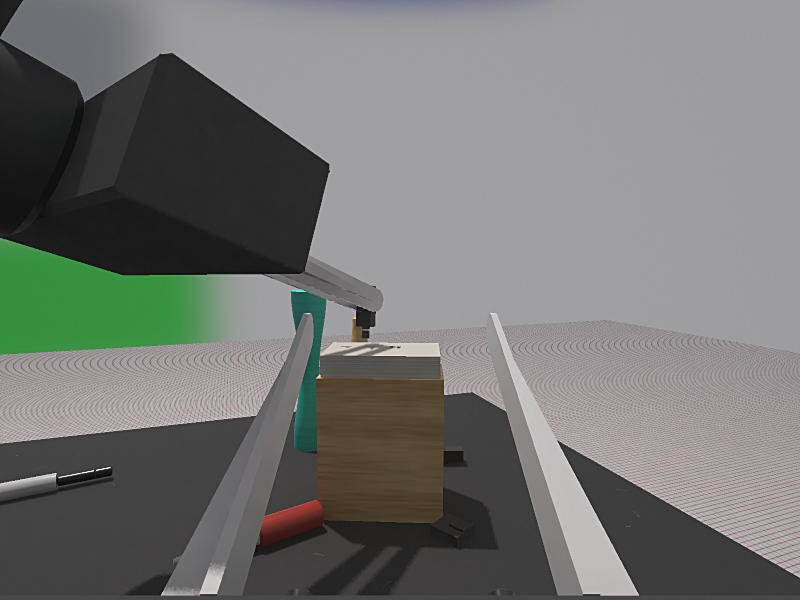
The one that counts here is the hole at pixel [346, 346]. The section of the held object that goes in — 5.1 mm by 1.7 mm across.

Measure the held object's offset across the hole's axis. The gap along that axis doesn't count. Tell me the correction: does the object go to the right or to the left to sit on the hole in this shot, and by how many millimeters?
To the left, 11.7 millimeters
